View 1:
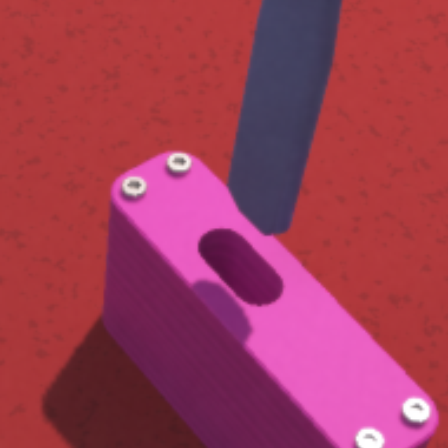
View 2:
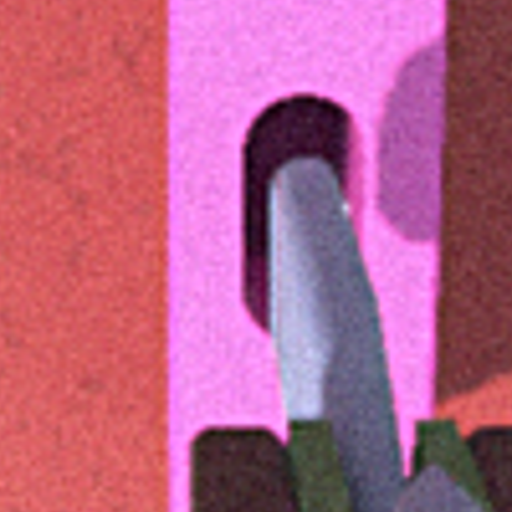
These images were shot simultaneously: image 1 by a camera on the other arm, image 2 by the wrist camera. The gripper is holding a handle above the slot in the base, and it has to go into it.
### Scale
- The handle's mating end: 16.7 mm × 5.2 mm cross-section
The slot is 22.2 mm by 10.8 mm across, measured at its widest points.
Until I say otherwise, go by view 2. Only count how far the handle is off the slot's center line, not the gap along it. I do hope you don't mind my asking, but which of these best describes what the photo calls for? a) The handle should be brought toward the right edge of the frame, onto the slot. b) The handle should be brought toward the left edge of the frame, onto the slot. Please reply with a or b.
a

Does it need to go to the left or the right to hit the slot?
right
